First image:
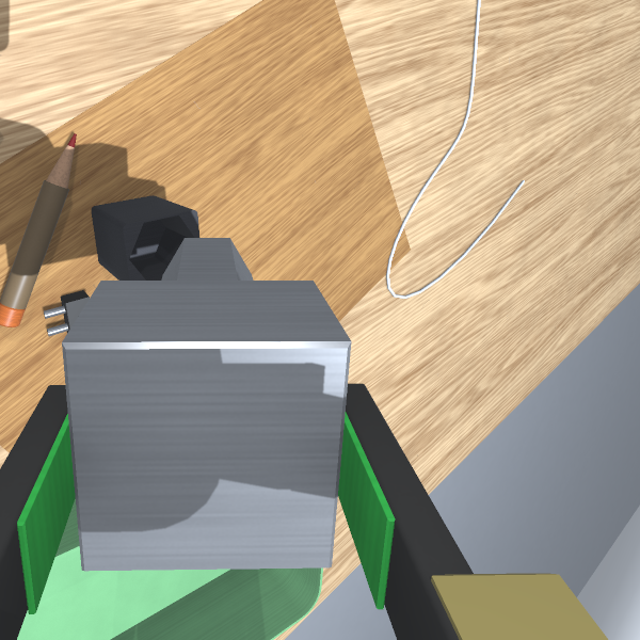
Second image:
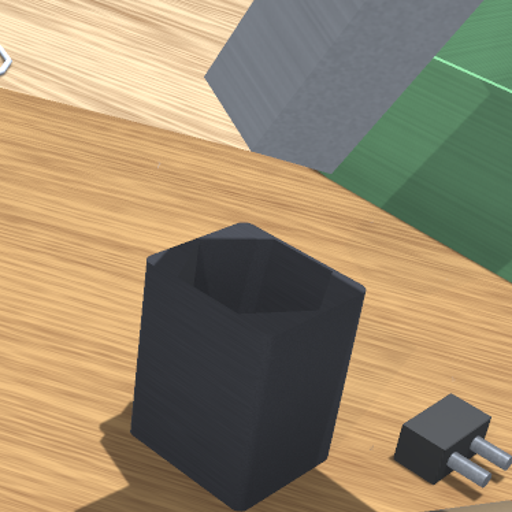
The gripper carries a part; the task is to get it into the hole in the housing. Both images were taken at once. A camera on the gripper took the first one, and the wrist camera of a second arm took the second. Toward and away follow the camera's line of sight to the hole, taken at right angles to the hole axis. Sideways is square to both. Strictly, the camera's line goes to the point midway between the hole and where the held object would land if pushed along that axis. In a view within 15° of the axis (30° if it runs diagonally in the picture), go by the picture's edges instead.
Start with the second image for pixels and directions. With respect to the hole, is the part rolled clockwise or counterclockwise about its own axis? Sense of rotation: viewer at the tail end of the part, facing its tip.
Clockwise
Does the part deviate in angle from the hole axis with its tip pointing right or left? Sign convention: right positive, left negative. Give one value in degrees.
-22
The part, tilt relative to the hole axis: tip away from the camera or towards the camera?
Away
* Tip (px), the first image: (207, 274)
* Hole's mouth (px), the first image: (165, 250)
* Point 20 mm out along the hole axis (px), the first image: (181, 260)
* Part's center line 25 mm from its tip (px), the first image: (207, 295)
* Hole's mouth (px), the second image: (257, 274)
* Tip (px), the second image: (284, 102)
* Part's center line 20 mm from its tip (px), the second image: (328, 43)
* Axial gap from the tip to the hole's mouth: 46.4 mm
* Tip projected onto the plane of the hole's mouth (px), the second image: (256, 274)
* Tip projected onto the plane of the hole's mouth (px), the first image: (165, 250)
